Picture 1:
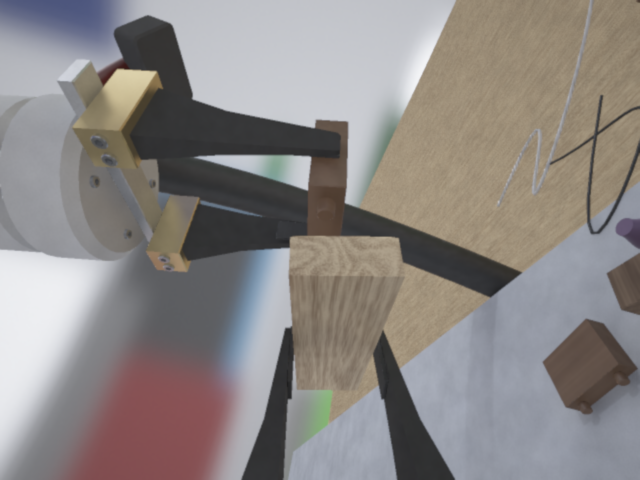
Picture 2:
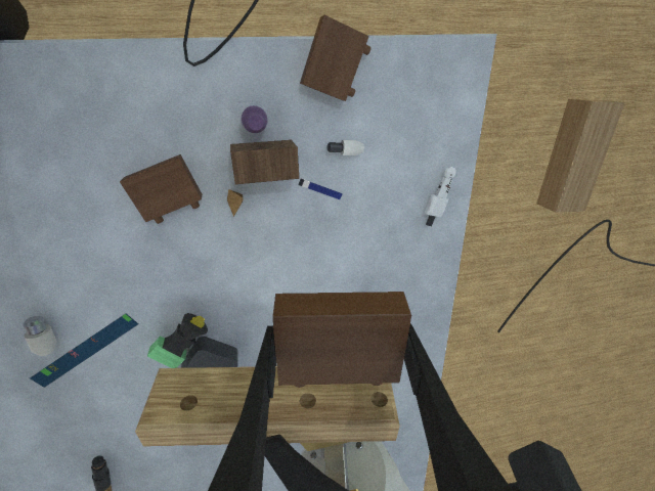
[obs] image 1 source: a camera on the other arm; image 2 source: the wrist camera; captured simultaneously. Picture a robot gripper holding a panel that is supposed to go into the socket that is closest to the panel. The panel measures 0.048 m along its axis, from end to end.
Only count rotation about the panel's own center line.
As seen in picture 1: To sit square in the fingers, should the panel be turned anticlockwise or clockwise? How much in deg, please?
0 deg
